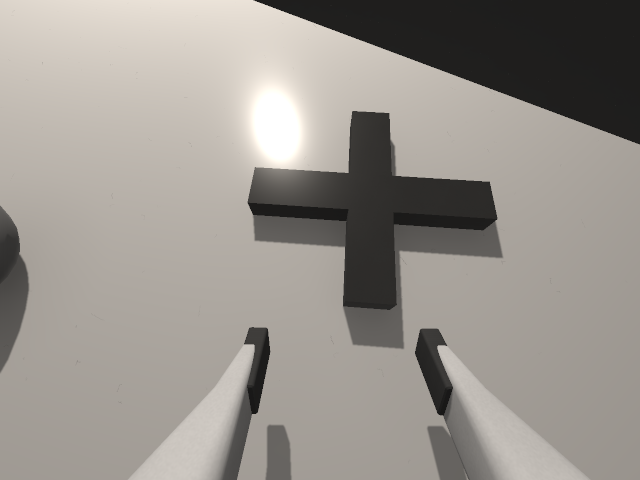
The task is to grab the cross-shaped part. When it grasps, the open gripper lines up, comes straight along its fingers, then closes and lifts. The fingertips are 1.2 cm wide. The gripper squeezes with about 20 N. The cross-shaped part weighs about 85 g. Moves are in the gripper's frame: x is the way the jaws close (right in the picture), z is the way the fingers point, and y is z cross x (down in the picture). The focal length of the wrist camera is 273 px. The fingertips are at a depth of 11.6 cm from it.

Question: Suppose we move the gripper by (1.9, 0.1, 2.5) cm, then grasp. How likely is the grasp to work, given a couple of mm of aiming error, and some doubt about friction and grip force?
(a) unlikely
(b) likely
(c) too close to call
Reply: c

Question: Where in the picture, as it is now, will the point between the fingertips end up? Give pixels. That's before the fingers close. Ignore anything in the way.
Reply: (377, 303)

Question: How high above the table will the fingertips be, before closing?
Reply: 1.1 cm

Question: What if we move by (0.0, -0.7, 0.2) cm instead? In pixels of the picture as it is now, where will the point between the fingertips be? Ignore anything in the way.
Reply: (343, 324)

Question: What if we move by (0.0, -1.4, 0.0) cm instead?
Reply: (344, 315)
